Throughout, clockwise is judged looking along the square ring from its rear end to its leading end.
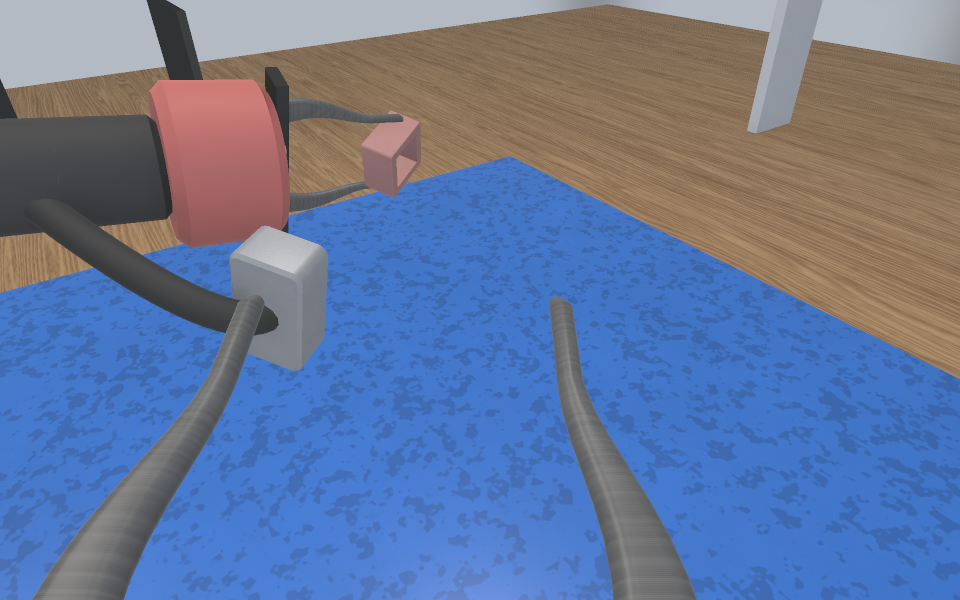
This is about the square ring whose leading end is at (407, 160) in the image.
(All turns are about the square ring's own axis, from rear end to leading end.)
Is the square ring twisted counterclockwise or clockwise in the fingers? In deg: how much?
18 degrees clockwise
